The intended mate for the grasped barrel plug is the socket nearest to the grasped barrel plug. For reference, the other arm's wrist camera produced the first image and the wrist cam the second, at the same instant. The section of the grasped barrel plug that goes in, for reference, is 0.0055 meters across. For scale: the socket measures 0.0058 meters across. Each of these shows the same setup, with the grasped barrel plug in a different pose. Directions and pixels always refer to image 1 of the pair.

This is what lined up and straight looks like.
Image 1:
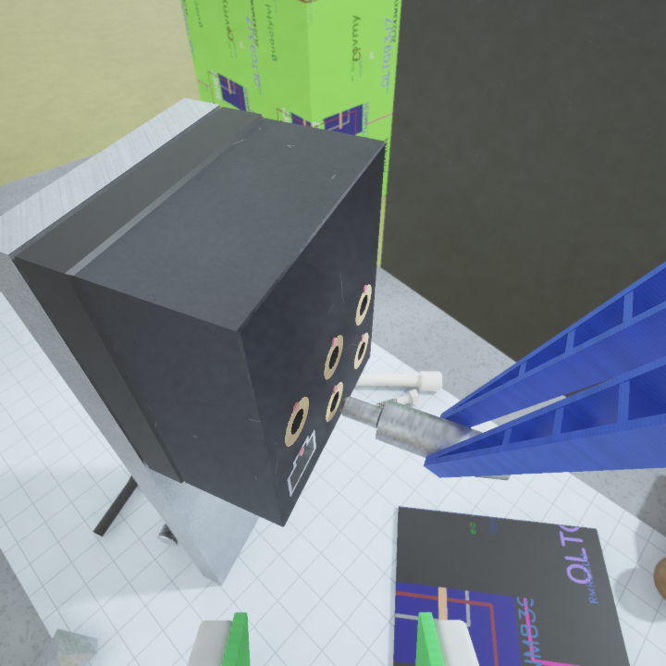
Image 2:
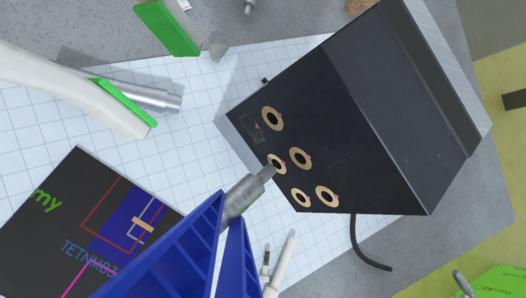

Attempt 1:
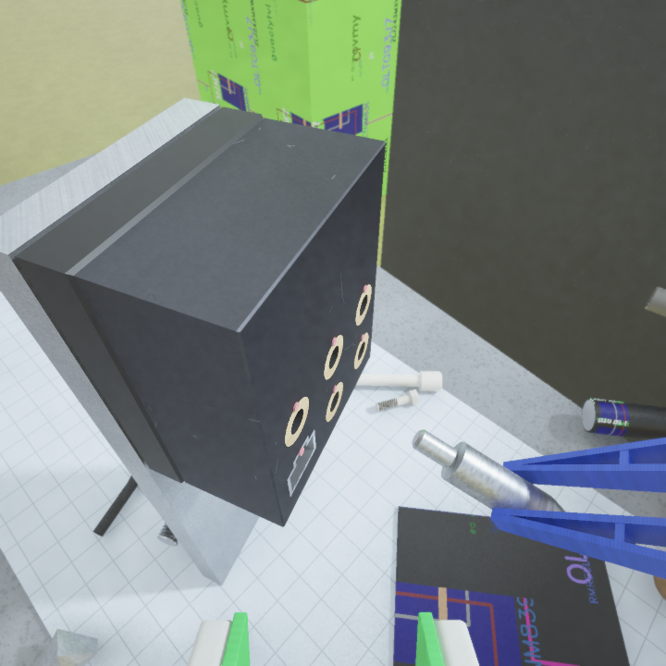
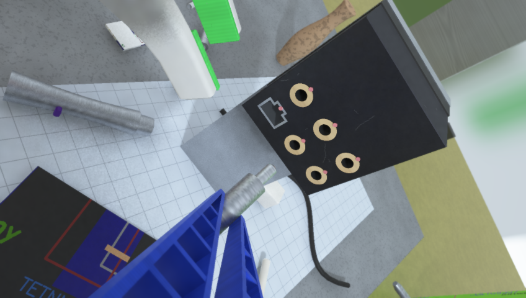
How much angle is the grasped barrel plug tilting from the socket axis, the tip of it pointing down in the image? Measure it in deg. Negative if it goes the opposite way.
-12
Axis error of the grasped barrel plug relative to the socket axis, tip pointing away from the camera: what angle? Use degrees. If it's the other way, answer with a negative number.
-18
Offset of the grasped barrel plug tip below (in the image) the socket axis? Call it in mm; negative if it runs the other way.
1.3

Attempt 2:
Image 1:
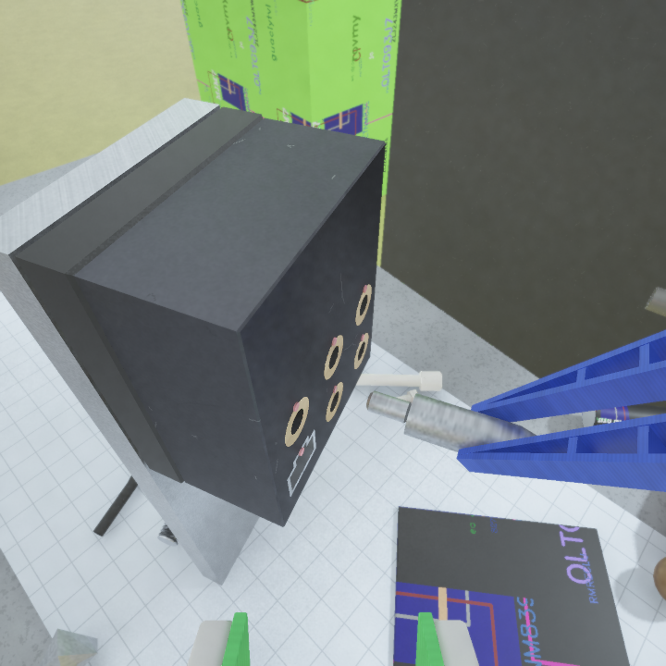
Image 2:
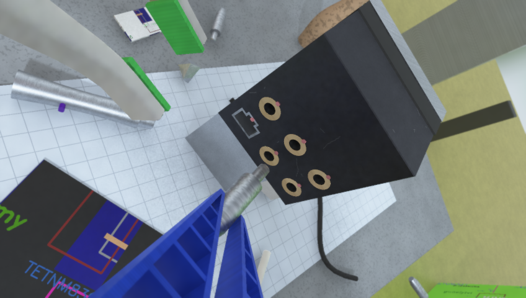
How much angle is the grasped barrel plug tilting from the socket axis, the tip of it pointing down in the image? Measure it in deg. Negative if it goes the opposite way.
2
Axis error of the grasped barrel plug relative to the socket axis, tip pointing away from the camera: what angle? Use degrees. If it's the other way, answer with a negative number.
-1
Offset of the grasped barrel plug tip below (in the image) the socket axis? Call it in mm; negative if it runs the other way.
-3.4

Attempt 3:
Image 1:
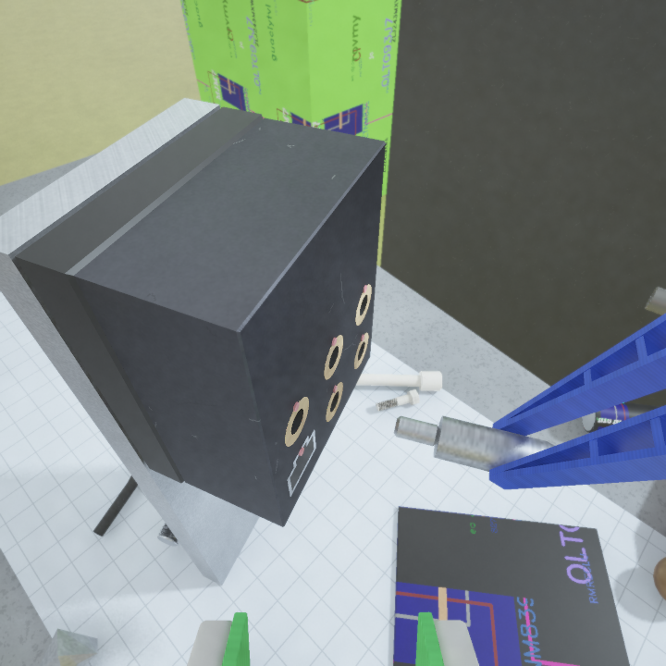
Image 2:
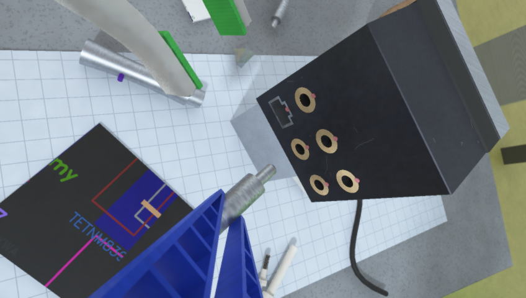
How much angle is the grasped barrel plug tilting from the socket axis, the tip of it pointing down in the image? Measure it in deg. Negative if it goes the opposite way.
6
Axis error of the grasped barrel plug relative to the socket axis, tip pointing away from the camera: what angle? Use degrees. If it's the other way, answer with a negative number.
-6
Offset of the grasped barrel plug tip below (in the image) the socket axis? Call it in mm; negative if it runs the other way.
0.4

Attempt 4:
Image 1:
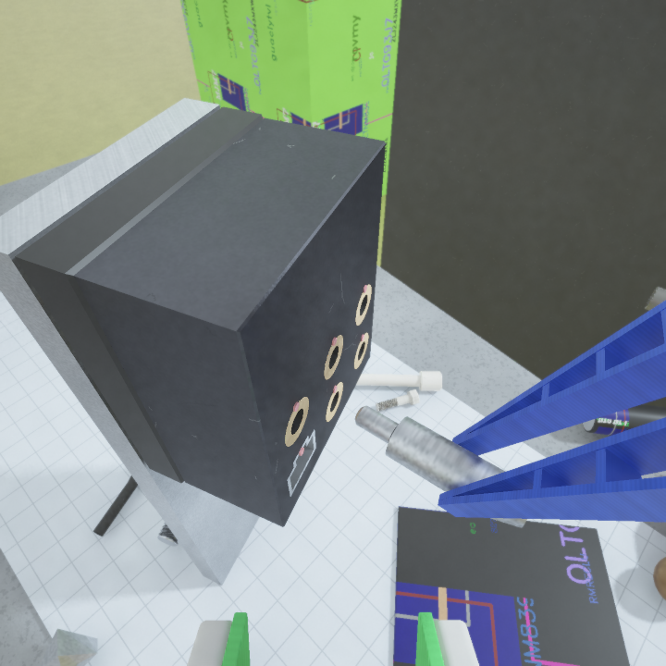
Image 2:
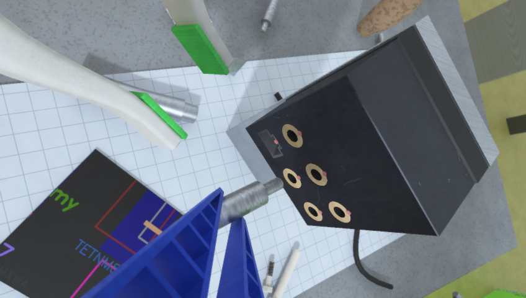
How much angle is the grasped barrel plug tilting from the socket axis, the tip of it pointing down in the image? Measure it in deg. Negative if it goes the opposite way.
-10
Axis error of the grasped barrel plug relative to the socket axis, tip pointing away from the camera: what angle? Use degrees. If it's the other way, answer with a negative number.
7
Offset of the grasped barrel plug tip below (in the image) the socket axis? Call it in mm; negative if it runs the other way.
0.7
